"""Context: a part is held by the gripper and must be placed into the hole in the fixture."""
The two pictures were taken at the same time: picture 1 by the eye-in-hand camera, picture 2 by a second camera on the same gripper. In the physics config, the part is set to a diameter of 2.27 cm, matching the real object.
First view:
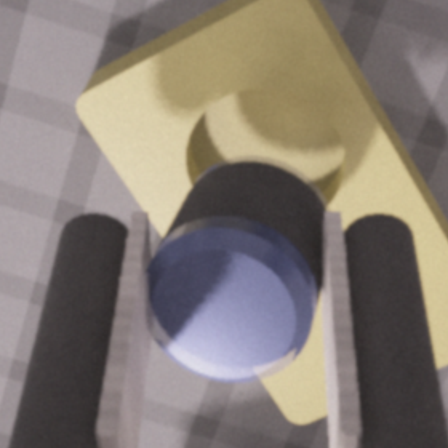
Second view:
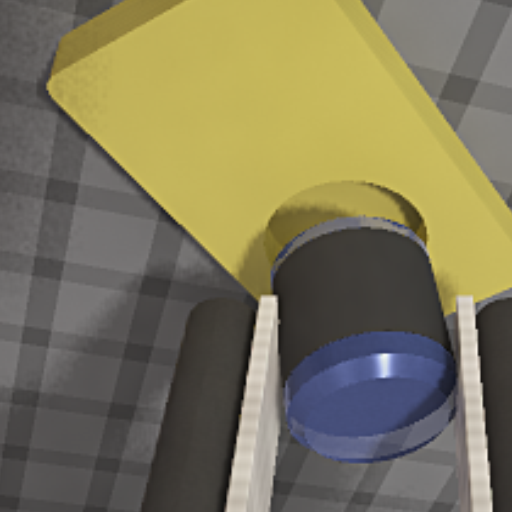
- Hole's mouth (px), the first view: (265, 162)
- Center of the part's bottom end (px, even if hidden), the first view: (259, 220)
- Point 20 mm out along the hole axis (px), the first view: (256, 226)
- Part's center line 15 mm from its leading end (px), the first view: (240, 268)
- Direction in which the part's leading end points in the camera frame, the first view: [0.16, -0.36, 0.92]
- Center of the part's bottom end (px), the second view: (348, 262)
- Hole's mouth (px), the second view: (346, 242)
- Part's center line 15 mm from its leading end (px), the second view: (363, 345)
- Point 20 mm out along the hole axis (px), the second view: (349, 343)
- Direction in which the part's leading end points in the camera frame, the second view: [-0.16, -0.70, 0.70]
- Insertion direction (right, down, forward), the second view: [-0.06, -0.67, 0.74]
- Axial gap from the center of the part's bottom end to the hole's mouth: 9.3 mm
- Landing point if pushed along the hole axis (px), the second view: (346, 217)
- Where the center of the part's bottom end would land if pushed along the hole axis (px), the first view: (263, 191)

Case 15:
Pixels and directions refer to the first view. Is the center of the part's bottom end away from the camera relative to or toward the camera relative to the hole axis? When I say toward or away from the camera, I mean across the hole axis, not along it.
Away

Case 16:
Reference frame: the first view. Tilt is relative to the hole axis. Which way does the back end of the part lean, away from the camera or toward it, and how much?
Toward the camera, 2 degrees.

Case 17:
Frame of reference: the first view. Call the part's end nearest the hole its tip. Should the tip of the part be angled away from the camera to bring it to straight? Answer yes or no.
no

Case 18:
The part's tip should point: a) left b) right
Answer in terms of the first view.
a

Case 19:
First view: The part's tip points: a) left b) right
b

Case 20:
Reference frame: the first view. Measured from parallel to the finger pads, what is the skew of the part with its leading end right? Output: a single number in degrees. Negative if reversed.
9
